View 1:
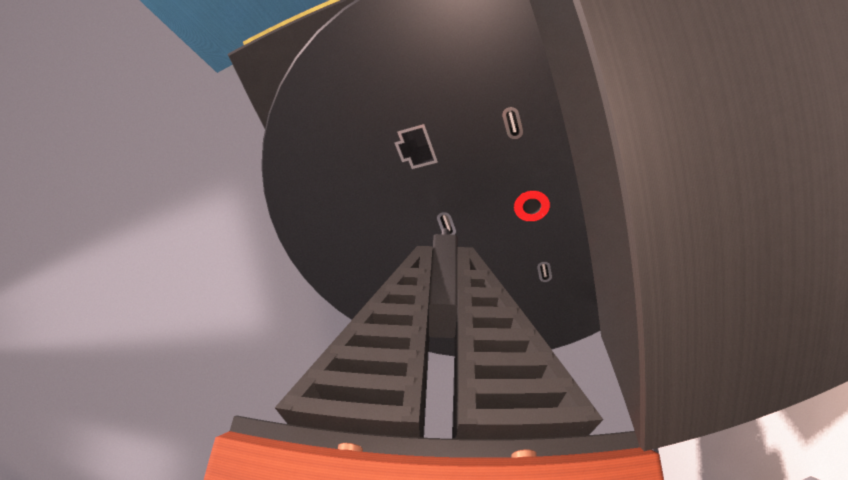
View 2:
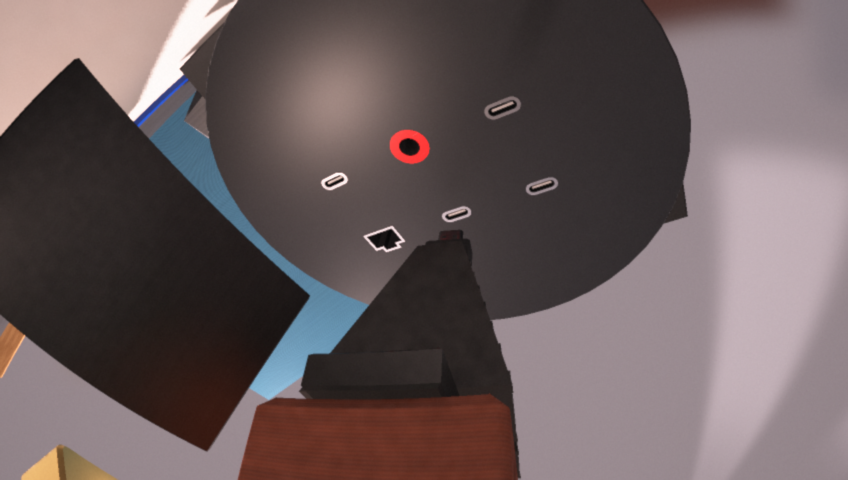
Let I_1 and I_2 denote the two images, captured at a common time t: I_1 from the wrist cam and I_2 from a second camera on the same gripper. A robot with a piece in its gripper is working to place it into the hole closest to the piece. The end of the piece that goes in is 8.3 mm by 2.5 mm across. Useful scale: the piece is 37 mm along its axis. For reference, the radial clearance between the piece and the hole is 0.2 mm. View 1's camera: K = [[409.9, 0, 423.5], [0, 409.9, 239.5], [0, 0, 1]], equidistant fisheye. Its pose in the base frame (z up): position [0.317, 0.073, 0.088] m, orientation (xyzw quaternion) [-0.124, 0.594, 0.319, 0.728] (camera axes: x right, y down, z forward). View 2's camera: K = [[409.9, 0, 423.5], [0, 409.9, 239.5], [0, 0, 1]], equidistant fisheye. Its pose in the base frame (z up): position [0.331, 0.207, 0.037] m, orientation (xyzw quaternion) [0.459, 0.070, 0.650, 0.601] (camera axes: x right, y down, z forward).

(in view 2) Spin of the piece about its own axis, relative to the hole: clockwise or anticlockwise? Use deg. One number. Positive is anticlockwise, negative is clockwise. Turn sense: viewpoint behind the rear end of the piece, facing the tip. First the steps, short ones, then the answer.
Across its tip, its midline runs from (439, 233) to (463, 231)
Matched to the hole, that would run from (440, 236) to (462, 228)
So it's rolled about 18° clockwise
Answer: -18
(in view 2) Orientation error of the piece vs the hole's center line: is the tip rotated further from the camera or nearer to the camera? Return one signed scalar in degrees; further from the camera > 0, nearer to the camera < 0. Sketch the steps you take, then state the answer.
Tip at (451, 232)
10 mm back along its center line: (448, 254)
If it were straight, that would be at (448, 254)
The difference has a component of 0.7 px nearer to the camera
At about 2.09 px/mm, that's 0.7 / 2.09 = 0.3 mm
Its rear end leans asin(0.3 / 10) = 2° that way, so its tip points further from the camera
Answer: +2
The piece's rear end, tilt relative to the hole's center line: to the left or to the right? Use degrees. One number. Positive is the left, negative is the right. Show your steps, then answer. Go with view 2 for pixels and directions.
Tip at (451, 232)
10 mm back along its center line: (448, 254)
If it were straight, that would be at (448, 254)
The difference has a component of 0.2 px to the right
At about 3.15 px/mm, that's 0.2 / 3.15 = 0.1 mm
Its rear end leans asin(0.1 / 10) = 1° that way, so its tip points to the left
Answer: -1
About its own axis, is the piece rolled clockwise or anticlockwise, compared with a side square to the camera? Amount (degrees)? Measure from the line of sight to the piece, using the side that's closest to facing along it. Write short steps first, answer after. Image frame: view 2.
Across its tip, its midline runs from (439, 233) to (463, 231)
Square to the camera, that would run from (439, 230) to (463, 234)
So it's rolled about 16° anticlockwise
Answer: anticlockwise, 16 degrees
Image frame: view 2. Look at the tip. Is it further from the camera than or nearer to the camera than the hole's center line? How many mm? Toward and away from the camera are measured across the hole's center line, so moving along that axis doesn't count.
further, 0.3 mm
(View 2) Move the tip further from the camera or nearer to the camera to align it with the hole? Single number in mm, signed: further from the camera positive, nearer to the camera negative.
-0.3
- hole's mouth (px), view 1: (446, 224)
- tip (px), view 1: (445, 237)
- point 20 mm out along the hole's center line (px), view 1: (443, 261)
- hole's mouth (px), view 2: (456, 214)
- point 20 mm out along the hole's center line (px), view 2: (450, 257)
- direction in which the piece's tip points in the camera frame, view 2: [0.14, -0.70, 0.71]
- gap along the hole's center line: 8.9 mm
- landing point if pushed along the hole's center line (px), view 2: (453, 214)
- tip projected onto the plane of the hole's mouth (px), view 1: (446, 222)
